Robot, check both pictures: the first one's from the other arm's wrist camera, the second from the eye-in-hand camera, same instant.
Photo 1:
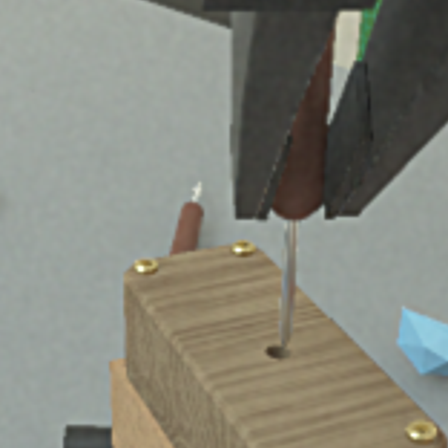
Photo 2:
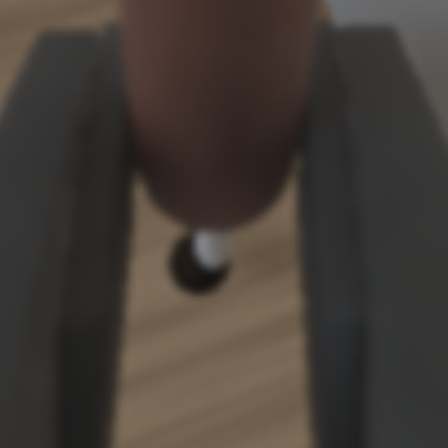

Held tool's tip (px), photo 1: (284, 349)
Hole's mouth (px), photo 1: (278, 351)
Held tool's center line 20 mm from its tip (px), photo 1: (290, 258)
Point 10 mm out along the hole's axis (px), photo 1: (281, 307)
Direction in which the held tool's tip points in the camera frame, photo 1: [-0.02, 0.82, 0.58]
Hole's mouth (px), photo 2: (200, 261)
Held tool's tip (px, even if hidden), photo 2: (215, 260)
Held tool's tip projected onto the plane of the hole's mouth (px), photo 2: (215, 261)
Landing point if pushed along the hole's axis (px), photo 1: (284, 351)

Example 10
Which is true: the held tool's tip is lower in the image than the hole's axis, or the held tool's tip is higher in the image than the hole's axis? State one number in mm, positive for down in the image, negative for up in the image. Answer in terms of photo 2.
0

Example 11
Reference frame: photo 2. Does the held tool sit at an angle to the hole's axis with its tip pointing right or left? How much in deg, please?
0°
